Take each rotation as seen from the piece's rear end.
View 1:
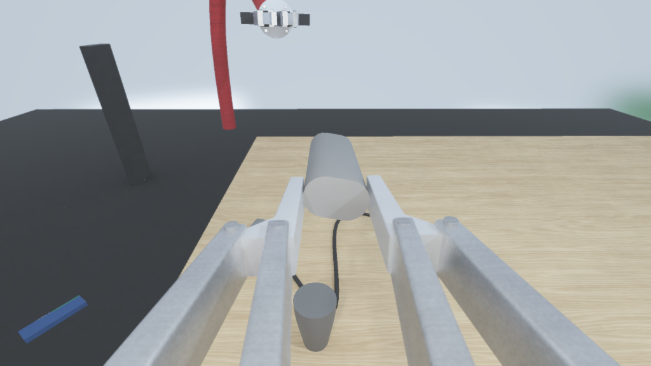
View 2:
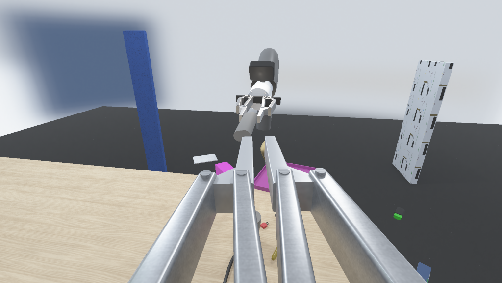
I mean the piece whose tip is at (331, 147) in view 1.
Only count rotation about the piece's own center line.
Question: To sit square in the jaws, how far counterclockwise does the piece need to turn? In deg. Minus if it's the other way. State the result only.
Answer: 11
